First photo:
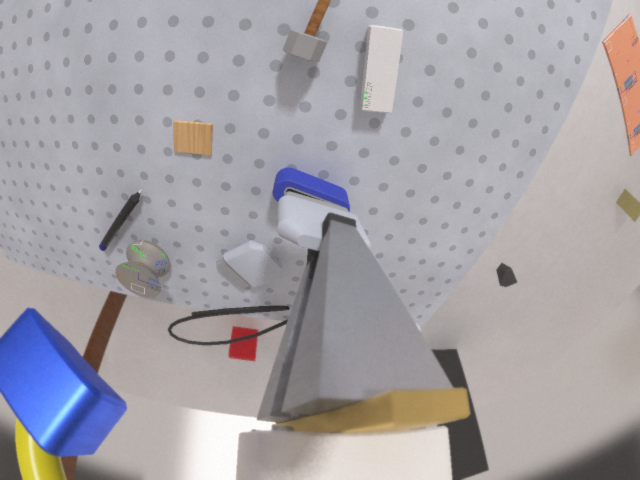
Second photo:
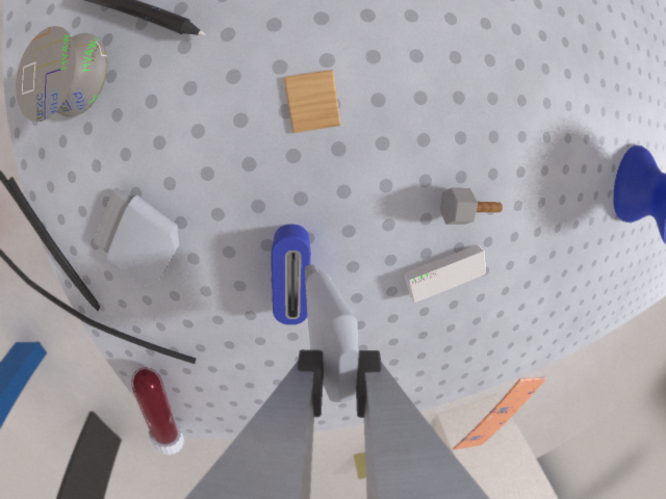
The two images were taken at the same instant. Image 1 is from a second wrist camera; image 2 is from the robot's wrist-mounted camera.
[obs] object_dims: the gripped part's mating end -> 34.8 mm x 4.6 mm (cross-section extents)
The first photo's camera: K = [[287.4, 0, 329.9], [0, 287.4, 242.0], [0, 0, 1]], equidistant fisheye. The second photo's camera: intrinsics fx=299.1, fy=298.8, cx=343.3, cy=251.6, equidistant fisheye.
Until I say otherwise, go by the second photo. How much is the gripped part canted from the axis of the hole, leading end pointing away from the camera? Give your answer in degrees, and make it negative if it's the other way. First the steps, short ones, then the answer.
Leading end at x=311, y=301
30 mm back along its center line: x=334, y=351
If it were straight, that would be at x=316, y=353
The difference has a component of 0.3 px away from the camera
At about 2.07 px/mm, that's 0.3 / 2.07 = 0.1 mm
Its tail end leans asin(0.1 / 30) = 0° that way
Answer: 0
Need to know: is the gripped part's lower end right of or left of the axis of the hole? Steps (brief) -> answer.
Leading end at x=311, y=301, hole at x=292, y=287
Gap along the axis ≈ 13.9 mm
Pushed straight in, it lands at x=310, y=283
Its miss has a component of 17.7 px right
Scale that way ≈ 2.21 px/mm
Offset = 17.7 / 2.21 = 8.0 mm
Answer: right
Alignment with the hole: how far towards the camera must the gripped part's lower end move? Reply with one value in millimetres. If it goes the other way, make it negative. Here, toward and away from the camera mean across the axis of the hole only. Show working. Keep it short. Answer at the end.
The second photo: leading end at x=311, y=301, hole at x=292, y=287
The first photo: leading end at x=316, y=203, hole at x=314, y=201
Let g be the gap along the axis, d the offset away from the second photo's camera, and s the offset to the right in the second photo
s ≈ 8.0 mm
In the second photo it looks 5.6 mm out along the axis: 0.54 g + 0.84 d - 0.05 s = 5.6
In the first photo it looks 1.4 mm across the axis (right is positive): 0.92 d + 0.39 s = 1.4
Solving: g = 14.0 mm, d = -1.9 mm
Answer: -1.9
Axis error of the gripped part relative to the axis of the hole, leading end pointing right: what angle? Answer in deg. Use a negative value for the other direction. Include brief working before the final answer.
Leading end at x=311, y=301
30 mm back along its center line: x=334, y=351
If it were straight, that would be at x=316, y=353
The difference has a component of 18.4 px right
At about 3.0 px/mm, that's 18.4 / 3.0 = 6.1 mm
Its tail end leans asin(6.1 / 30) = 12° that way, so its leading end points left
Answer: -12
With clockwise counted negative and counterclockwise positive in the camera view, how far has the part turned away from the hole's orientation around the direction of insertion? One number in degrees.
+4°
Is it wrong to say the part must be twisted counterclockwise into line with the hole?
Yes
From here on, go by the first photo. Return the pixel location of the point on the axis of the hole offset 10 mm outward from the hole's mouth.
x=314, y=211
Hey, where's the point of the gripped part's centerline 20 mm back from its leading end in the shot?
x=321, y=220
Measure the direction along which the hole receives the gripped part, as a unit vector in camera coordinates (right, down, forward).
[-0.06, -0.67, 0.74]
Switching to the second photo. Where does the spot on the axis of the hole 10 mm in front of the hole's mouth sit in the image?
x=292, y=299
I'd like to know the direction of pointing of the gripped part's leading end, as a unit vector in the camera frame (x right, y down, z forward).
[-0.34, -0.43, 0.84]
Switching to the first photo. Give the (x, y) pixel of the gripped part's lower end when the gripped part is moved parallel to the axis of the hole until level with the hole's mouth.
x=316, y=189
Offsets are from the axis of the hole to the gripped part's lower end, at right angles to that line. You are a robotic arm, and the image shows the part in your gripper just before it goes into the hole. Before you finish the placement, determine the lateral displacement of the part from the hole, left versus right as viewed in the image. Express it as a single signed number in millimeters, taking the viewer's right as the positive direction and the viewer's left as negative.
+1.5 mm
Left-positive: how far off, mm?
-1.5 mm
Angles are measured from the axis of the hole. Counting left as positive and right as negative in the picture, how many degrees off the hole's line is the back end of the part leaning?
-5°
